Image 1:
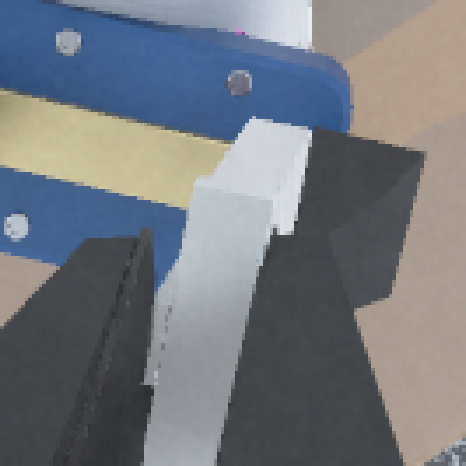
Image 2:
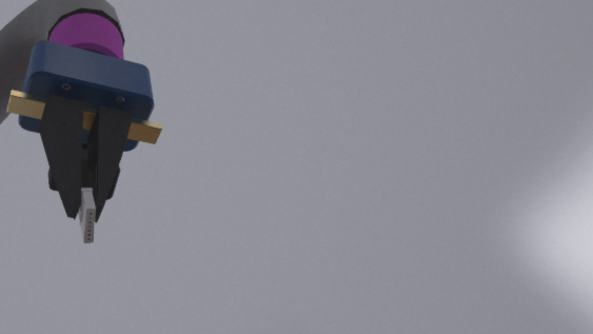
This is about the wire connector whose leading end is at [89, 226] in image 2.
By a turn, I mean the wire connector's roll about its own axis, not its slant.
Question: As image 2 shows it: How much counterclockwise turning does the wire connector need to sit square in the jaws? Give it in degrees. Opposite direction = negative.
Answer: -12
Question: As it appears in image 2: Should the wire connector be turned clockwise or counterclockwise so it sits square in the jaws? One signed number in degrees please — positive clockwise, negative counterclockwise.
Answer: +12
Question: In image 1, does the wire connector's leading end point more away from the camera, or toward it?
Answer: Away
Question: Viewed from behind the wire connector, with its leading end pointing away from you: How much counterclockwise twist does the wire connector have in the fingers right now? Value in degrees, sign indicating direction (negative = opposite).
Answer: -12
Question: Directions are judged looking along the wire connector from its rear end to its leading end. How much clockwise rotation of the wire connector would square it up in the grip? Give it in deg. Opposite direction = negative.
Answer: -12
